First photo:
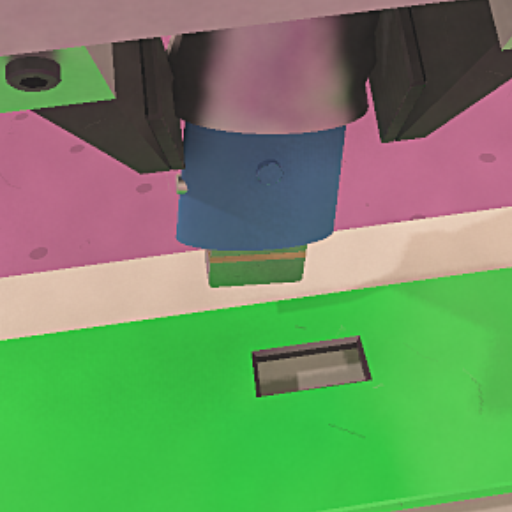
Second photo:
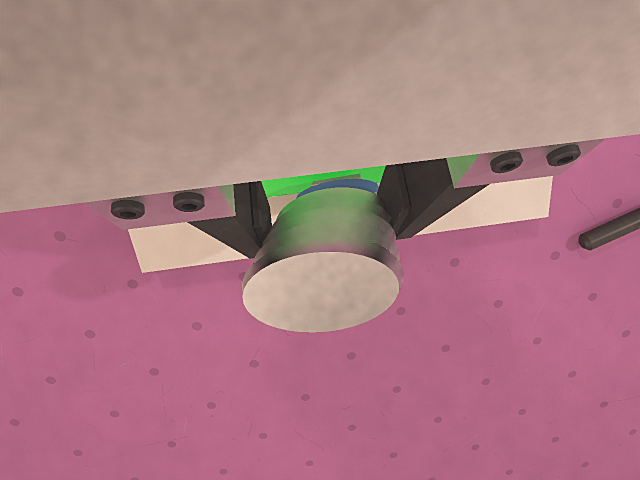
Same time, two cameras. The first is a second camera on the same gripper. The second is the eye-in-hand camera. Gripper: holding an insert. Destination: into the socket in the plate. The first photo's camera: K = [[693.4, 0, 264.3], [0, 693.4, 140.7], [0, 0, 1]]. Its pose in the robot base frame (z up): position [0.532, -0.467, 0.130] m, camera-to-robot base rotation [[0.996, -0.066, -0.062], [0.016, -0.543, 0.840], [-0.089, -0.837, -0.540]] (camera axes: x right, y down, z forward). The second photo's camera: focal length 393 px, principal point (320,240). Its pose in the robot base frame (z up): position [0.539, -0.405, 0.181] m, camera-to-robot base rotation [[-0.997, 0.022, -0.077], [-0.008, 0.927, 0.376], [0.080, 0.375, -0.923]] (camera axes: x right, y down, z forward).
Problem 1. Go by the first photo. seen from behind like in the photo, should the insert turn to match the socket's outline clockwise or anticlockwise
clockwise
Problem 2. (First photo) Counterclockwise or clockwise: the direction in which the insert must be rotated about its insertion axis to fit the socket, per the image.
clockwise
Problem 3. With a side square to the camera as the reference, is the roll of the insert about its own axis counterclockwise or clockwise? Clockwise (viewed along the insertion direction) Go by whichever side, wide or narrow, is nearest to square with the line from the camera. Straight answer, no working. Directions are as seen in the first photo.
counterclockwise
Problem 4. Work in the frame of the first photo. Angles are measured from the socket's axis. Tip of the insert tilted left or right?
Left
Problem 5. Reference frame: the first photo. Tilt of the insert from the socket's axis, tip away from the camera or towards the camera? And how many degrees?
1° towards
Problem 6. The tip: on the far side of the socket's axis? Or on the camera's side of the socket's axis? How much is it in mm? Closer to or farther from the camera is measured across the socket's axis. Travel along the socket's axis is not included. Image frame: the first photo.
13.3 mm to the far side
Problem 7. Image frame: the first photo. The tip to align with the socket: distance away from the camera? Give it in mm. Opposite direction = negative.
-13.3
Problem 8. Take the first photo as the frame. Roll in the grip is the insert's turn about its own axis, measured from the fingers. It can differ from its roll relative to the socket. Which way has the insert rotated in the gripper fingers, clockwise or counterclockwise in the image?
Counterclockwise
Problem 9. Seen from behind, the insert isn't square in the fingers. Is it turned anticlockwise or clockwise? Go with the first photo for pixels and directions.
anticlockwise
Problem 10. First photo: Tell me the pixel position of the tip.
(252,272)
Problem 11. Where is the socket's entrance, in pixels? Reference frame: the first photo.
(309,365)
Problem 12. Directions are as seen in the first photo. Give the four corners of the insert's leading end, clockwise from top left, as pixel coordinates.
(206,263), (291,257), (299,281), (211,287)
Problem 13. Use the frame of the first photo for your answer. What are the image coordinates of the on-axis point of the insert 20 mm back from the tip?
(260,188)
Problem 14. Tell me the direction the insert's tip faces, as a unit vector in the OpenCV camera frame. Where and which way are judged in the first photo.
[-0.08, 0.85, 0.52]
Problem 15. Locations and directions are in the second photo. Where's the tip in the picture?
(338,186)
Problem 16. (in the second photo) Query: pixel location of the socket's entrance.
(310,147)
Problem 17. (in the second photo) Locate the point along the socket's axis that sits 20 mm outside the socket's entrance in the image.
(313,156)
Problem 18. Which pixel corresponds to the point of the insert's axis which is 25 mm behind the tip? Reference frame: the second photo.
(334,207)
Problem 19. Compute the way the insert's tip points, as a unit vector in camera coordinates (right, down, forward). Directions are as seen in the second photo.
[0.09, -0.40, 0.91]
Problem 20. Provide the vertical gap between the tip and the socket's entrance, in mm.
12.5
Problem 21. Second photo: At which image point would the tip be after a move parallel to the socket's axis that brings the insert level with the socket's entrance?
(334,178)
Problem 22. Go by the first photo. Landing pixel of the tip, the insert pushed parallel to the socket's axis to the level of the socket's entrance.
(258,317)
